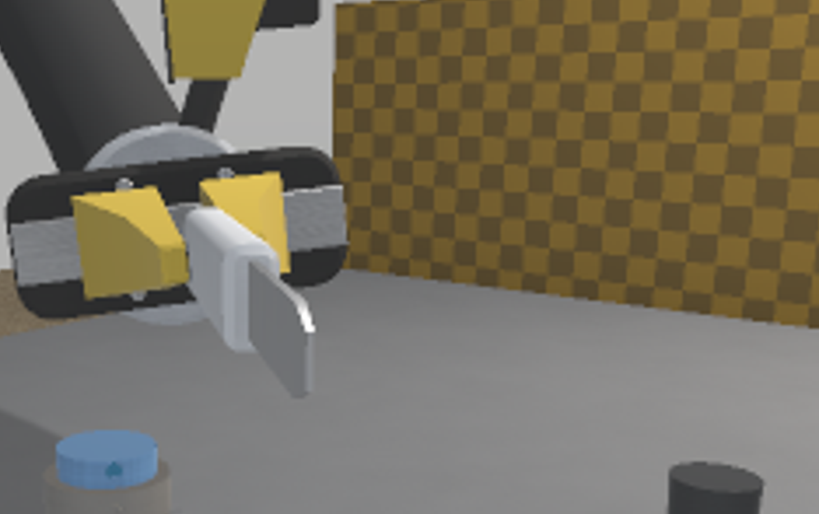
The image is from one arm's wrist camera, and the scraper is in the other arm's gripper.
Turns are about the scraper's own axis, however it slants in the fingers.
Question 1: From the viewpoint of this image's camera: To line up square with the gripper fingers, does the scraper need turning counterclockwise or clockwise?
Counterclockwise
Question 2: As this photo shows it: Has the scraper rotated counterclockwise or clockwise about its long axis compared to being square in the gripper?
Clockwise
